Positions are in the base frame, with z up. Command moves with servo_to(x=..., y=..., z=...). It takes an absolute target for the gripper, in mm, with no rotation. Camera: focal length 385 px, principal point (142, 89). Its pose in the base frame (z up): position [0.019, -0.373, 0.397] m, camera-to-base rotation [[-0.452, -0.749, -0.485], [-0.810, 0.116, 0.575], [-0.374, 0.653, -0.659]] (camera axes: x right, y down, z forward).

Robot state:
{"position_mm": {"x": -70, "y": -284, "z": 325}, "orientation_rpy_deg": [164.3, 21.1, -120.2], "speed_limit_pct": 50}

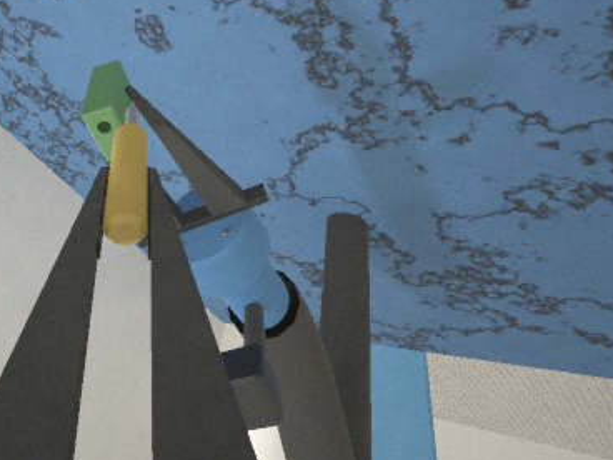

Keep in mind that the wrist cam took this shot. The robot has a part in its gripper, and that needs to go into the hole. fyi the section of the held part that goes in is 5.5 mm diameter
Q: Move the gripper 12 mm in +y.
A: servo_to(x=-70, y=-272, z=325)
